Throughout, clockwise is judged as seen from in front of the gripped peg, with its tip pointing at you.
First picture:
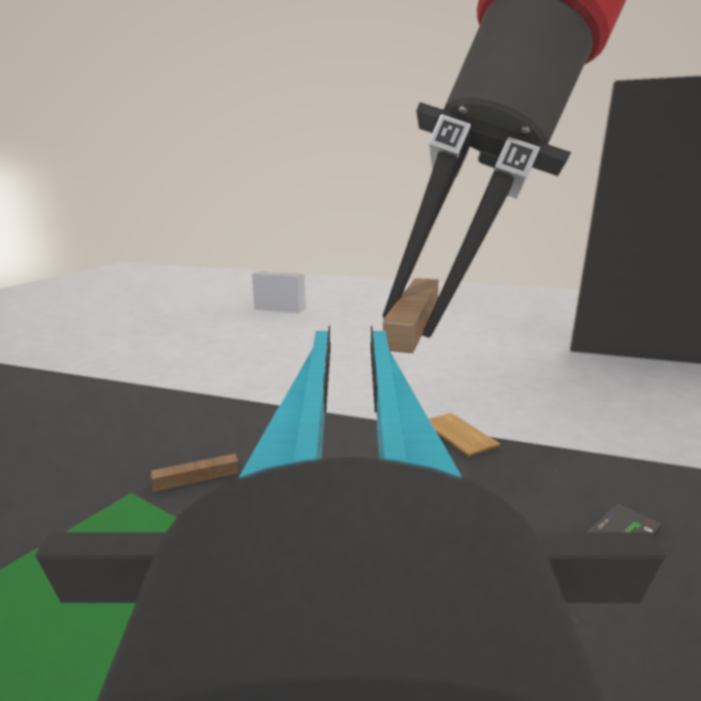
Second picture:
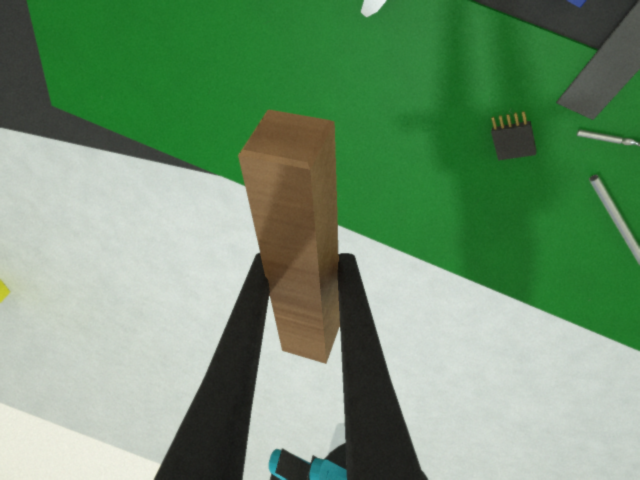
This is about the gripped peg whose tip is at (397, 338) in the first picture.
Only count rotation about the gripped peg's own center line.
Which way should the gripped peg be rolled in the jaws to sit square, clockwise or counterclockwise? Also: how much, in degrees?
18° clockwise
